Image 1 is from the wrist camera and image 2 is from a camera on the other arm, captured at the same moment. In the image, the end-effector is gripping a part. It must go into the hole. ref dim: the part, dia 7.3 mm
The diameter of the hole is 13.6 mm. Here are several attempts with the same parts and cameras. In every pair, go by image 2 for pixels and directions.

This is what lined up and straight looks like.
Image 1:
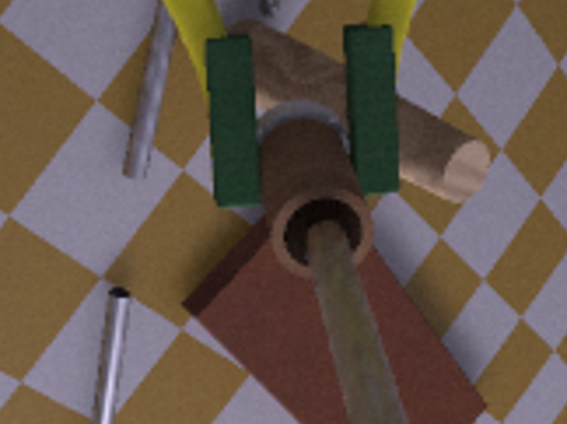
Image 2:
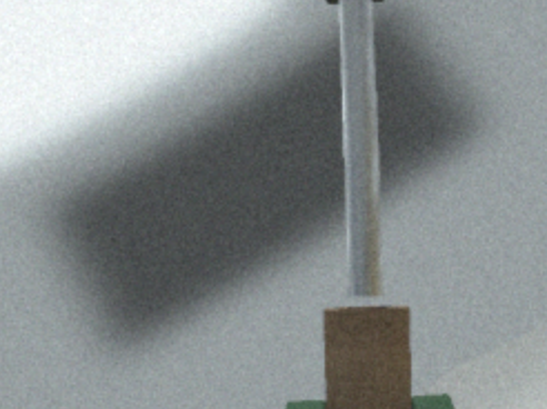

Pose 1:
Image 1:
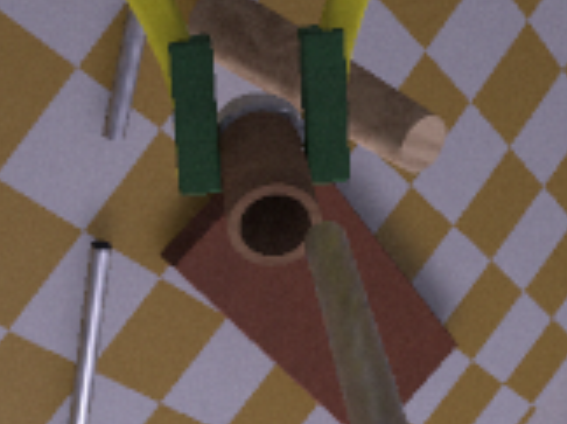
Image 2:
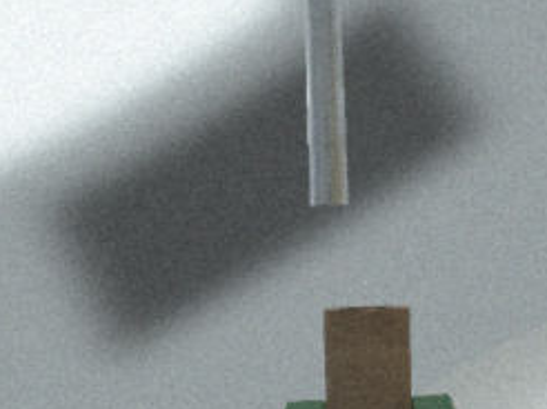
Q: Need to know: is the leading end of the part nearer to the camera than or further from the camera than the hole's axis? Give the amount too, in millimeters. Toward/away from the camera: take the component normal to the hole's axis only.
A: 9 mm nearer

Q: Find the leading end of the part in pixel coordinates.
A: (329, 205)

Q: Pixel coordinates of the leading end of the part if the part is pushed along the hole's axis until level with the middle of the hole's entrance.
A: (332, 310)

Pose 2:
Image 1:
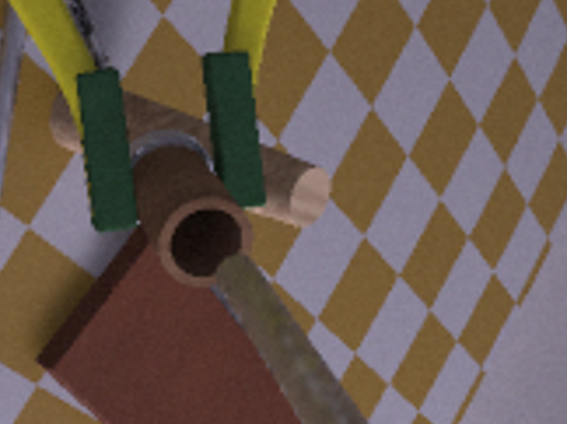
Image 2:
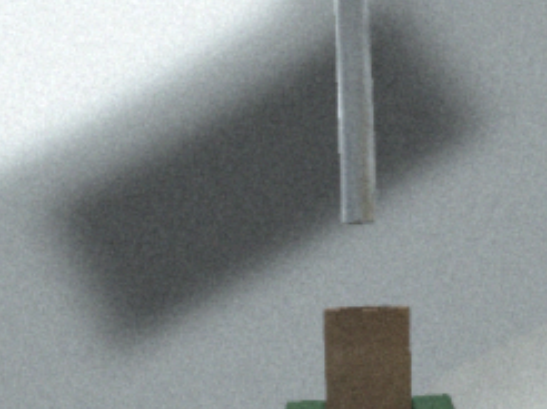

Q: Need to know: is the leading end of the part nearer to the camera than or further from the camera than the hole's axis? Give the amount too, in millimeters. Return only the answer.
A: 1 mm nearer

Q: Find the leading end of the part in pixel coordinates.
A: (359, 222)

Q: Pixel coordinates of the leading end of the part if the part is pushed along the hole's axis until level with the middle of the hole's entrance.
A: (362, 308)

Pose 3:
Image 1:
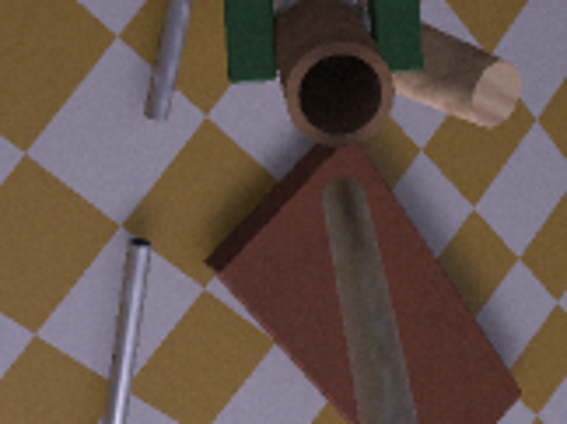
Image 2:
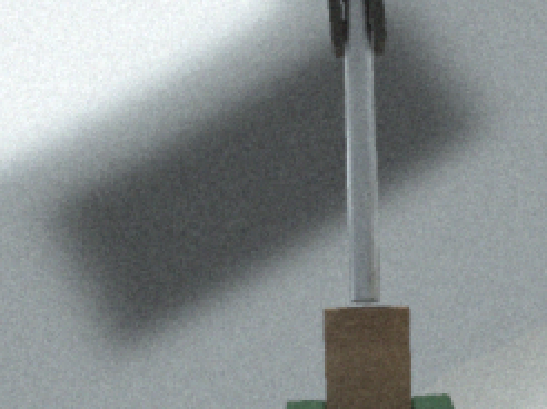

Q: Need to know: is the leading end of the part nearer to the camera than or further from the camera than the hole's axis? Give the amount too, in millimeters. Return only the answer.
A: 17 mm further

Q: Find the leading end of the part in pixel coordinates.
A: (365, 301)

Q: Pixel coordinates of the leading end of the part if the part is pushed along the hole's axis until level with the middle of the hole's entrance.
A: (365, 304)

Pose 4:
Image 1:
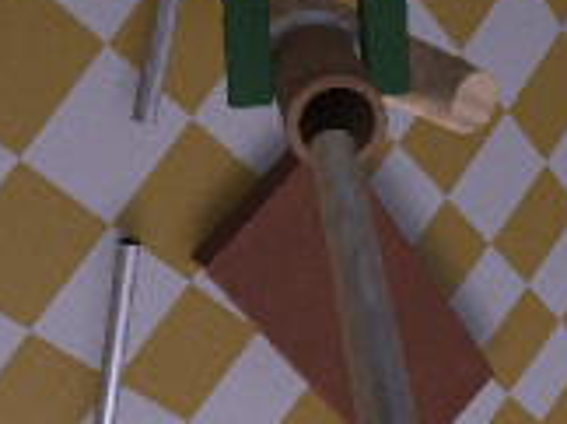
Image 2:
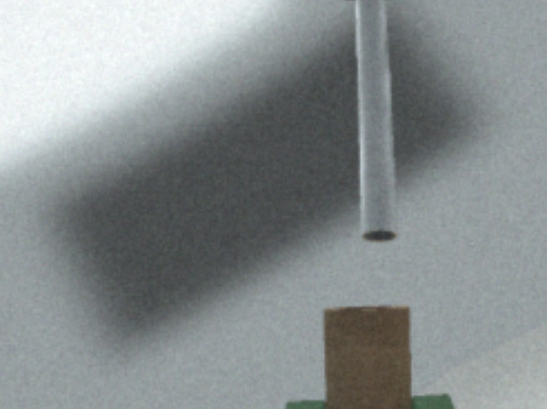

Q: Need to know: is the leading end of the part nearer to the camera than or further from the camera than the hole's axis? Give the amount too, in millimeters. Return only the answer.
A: 2 mm nearer

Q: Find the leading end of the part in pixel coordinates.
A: (379, 236)

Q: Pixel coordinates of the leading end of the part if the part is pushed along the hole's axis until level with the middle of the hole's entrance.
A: (381, 307)
